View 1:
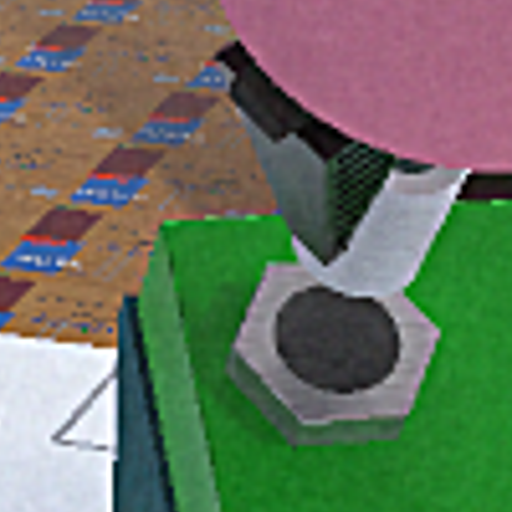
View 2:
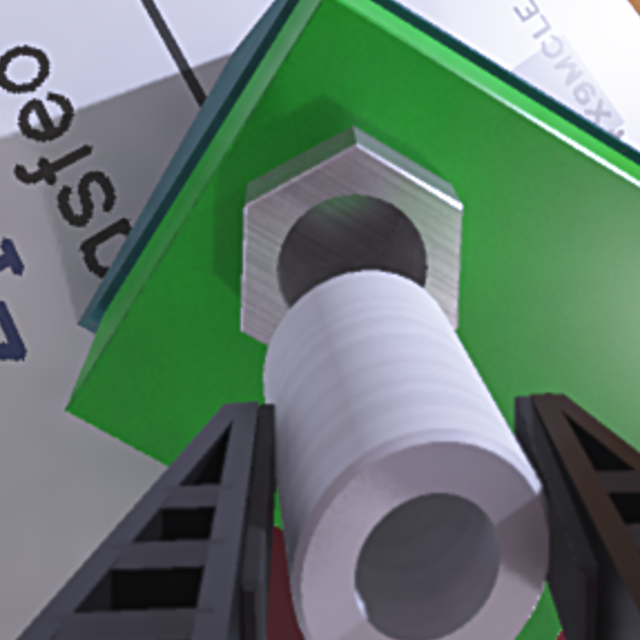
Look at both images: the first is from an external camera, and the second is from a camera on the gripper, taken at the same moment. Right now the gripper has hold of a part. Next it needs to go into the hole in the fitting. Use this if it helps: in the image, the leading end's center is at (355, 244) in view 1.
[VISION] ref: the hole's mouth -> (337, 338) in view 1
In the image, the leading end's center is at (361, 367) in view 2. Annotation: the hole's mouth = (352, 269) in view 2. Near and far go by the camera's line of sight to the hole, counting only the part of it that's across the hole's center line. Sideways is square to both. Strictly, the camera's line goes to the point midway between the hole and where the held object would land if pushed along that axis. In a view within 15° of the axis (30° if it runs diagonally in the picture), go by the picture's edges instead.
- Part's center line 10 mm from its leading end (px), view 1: (372, 210)
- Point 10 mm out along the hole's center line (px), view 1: (348, 309)
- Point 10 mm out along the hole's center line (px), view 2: (358, 302)
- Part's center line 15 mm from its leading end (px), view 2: (390, 454)
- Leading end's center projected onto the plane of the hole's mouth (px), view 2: (343, 252)
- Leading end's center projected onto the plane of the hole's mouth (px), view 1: (321, 332)
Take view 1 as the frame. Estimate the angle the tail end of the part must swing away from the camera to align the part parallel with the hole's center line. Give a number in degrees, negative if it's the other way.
-6
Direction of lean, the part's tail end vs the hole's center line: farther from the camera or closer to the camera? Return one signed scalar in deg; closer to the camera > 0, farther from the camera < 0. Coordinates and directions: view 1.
-6
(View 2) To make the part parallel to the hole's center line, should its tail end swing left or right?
Left
